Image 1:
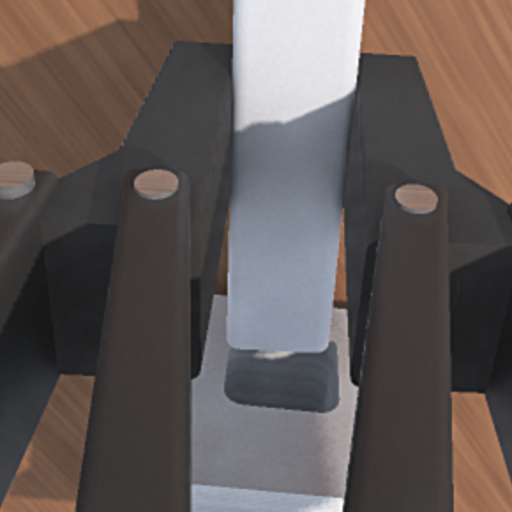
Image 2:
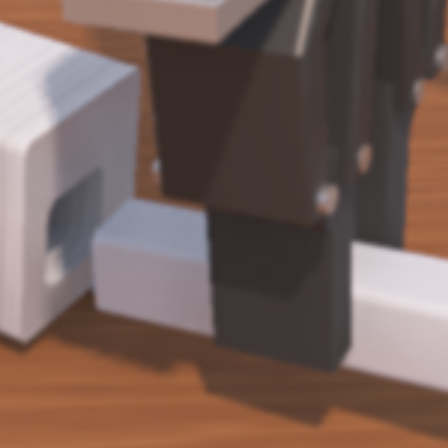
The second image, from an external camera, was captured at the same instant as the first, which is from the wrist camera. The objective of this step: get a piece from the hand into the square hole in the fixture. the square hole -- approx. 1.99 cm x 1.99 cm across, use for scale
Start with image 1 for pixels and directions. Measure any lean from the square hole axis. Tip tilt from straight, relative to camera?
7° away from the camera.
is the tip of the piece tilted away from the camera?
yes
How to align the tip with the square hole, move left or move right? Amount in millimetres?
Right, 2.2 mm
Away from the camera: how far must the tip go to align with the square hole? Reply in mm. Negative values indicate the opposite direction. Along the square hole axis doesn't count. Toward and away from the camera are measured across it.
-3.9
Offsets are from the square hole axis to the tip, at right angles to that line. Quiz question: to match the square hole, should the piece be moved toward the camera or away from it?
Toward it
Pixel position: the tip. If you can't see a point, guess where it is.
(279, 315)
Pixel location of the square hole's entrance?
(283, 367)
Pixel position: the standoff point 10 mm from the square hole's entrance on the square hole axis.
(290, 321)
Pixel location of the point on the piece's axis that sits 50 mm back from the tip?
(295, 69)
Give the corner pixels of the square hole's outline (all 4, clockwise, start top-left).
(232, 324), (336, 335), (340, 414), (221, 402)
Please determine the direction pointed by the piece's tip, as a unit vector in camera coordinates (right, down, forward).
[-0.08, 0.87, 0.49]
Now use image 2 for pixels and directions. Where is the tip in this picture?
(112, 253)
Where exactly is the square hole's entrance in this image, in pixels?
(74, 226)
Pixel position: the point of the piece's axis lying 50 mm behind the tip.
(358, 306)
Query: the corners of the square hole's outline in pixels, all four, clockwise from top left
(47, 205), (104, 162), (100, 246), (45, 292)
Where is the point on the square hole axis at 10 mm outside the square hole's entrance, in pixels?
(118, 243)
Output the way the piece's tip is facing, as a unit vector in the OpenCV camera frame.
[-0.86, -0.17, 0.48]
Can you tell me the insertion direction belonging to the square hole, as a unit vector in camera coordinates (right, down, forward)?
[-0.82, -0.31, 0.48]
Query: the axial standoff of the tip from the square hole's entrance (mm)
7.8 mm
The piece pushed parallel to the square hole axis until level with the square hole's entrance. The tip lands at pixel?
(79, 240)
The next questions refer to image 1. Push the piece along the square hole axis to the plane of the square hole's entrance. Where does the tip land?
(273, 350)
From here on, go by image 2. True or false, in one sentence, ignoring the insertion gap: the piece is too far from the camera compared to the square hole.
True, it is too far from the camera.
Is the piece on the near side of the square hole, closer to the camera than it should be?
No
